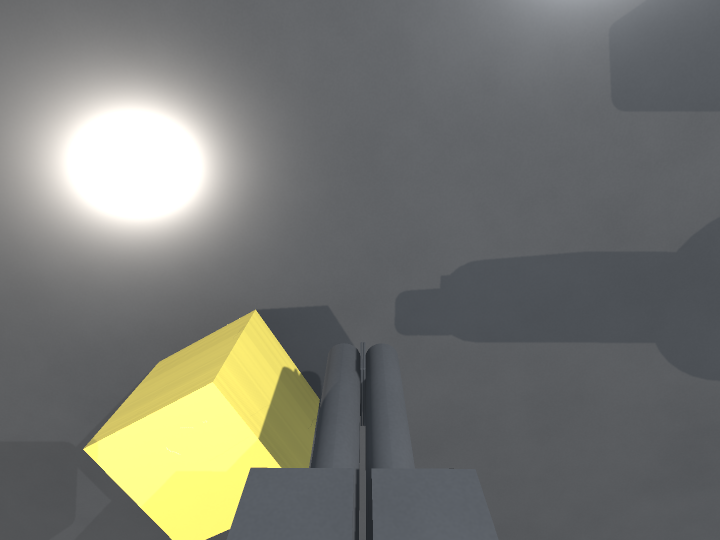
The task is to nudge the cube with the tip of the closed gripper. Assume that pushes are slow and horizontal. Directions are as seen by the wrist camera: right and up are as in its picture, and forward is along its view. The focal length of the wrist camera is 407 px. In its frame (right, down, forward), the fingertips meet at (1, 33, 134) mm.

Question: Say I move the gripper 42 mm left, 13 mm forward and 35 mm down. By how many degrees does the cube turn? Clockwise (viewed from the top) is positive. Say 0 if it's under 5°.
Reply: 27

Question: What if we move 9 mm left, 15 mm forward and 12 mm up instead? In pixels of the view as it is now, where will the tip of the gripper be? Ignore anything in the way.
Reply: (338, 326)

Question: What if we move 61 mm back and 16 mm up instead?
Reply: (365, 362)

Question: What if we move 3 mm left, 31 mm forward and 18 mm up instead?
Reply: (356, 306)

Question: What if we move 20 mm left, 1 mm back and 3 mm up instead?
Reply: (300, 361)

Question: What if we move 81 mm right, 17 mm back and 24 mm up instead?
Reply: (645, 299)

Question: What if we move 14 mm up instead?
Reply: (362, 327)
